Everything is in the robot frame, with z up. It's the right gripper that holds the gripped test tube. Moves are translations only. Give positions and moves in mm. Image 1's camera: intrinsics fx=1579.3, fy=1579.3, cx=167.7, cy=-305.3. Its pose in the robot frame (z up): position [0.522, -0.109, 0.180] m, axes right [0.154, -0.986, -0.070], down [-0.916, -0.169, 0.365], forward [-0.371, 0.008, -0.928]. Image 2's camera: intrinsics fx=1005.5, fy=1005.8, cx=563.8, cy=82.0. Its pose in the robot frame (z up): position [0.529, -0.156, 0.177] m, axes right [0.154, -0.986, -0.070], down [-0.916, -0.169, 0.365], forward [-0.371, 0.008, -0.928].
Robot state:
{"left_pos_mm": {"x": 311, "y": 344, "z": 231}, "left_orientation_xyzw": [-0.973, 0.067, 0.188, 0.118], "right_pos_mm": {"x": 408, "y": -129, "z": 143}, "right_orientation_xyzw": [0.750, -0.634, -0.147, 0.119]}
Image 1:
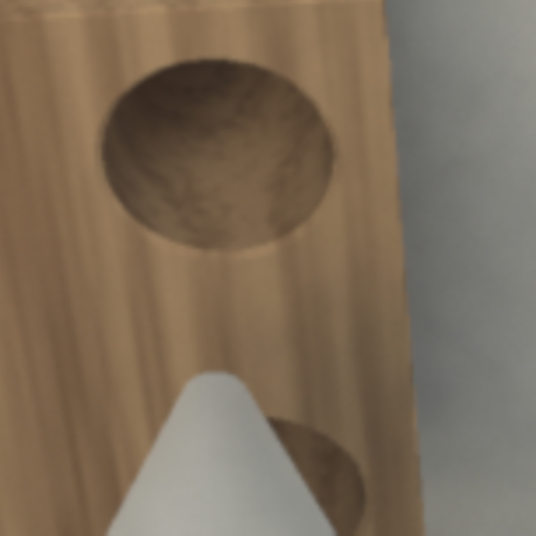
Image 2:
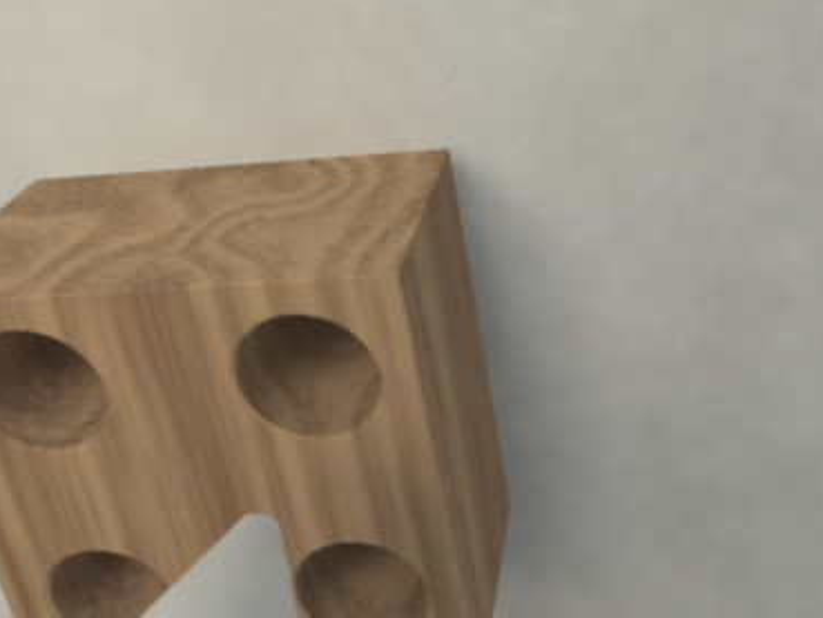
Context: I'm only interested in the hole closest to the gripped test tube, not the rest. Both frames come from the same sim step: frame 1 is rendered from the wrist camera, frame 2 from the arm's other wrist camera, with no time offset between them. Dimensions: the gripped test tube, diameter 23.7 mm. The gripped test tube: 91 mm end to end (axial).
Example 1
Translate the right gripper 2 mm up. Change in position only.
{"x": 0, "y": 0, "z": 2}
